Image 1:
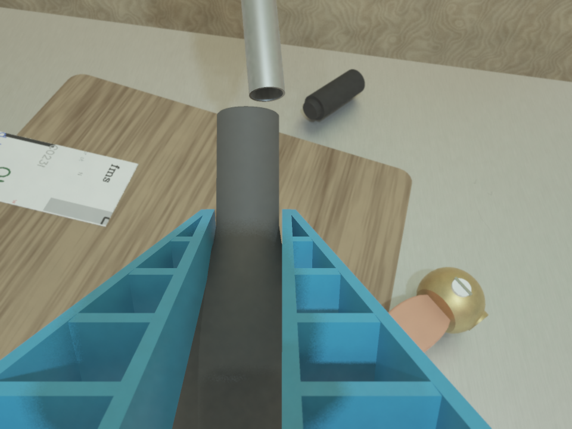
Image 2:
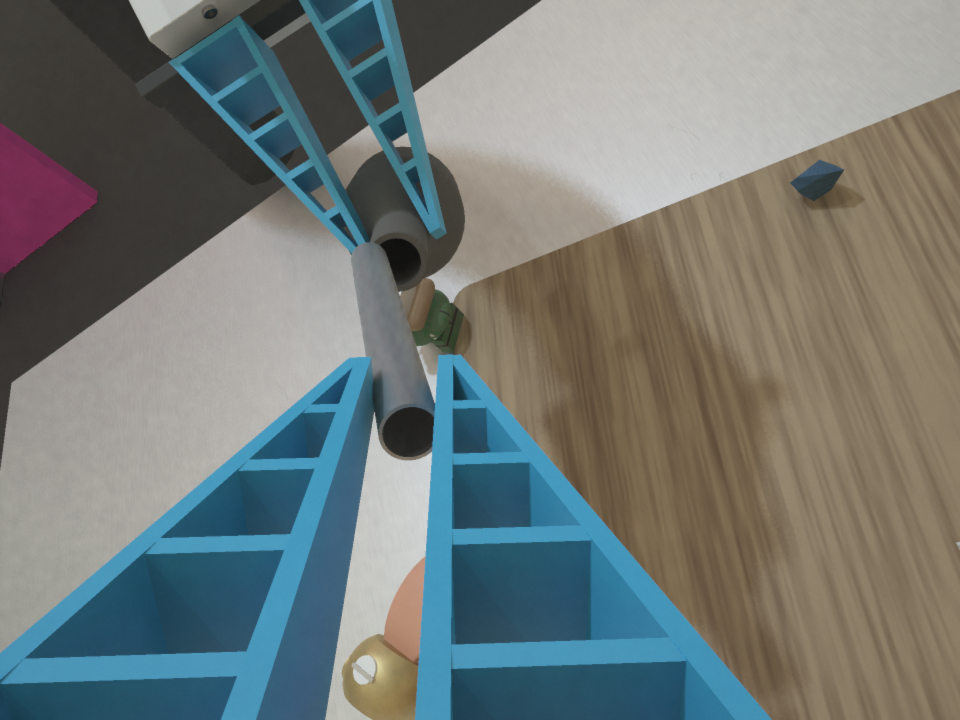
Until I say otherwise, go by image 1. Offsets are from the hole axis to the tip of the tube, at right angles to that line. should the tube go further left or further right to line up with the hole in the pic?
further left

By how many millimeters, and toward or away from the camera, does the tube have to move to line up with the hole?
5.4 mm away from the camera.

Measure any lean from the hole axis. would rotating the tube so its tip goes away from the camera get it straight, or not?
yes

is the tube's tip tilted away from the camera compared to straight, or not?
no

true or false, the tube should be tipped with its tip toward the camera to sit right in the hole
false

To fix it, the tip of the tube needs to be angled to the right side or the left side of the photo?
It needs to be angled to the left side.

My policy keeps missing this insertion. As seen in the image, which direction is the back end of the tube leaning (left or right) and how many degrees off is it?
Left, 5 degrees
